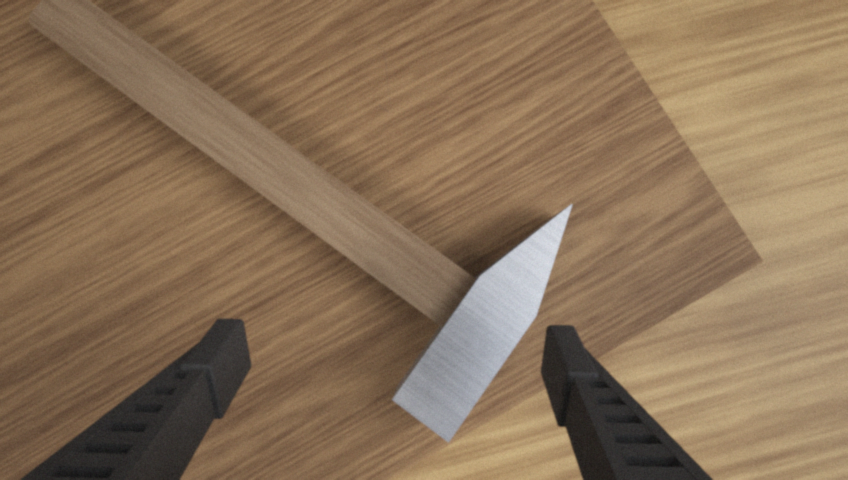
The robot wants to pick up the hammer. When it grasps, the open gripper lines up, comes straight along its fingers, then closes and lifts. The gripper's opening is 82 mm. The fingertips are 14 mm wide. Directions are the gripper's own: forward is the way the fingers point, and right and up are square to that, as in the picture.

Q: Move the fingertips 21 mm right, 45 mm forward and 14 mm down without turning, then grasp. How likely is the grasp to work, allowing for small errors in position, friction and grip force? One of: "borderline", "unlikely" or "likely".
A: borderline
